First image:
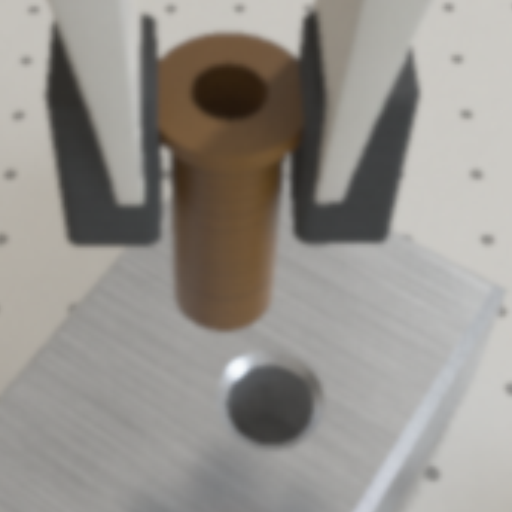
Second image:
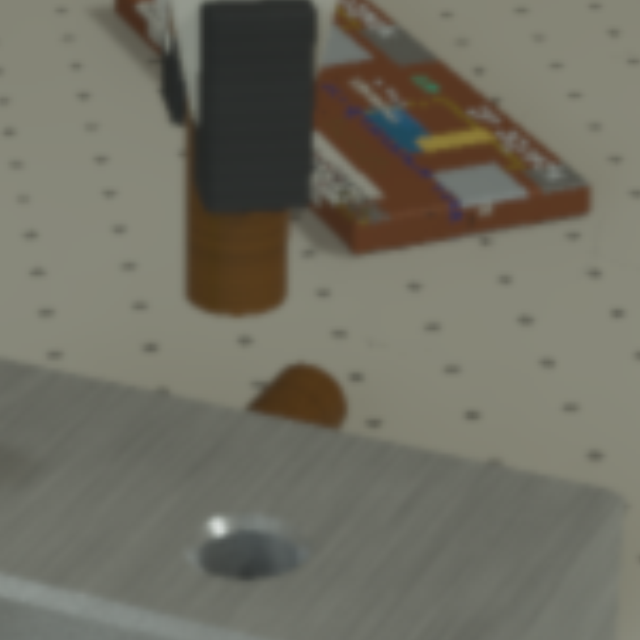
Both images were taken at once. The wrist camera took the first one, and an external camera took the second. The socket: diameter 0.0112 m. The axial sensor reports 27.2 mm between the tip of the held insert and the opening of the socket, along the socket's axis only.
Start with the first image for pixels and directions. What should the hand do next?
Move the held insert 5.9 mm to the right. Then guide it straight in.
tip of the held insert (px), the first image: (223, 288)
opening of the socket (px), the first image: (270, 399)
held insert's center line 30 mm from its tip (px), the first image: (229, 102)
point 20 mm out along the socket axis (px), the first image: (275, 320)
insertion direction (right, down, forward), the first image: [0.03, 0.61, 0.79]
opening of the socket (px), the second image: (247, 546)
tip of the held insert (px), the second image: (235, 293)
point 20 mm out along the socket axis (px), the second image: (245, 380)
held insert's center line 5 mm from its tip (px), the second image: (236, 249)
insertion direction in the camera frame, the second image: [0.01, 0.86, 0.51]
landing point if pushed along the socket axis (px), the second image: (238, 519)
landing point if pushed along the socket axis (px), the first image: (223, 400)
